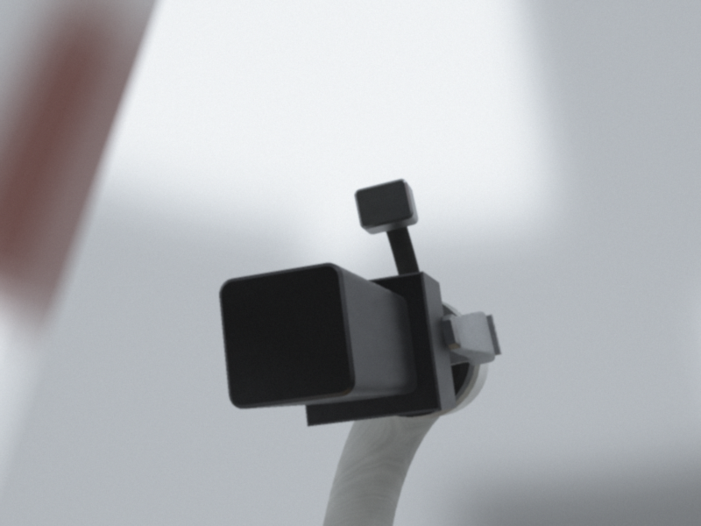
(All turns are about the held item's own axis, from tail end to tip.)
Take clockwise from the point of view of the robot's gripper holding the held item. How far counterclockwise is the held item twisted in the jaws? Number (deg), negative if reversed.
5

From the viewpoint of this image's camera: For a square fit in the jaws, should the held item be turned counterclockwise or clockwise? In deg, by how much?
counterclockwise, 5 degrees
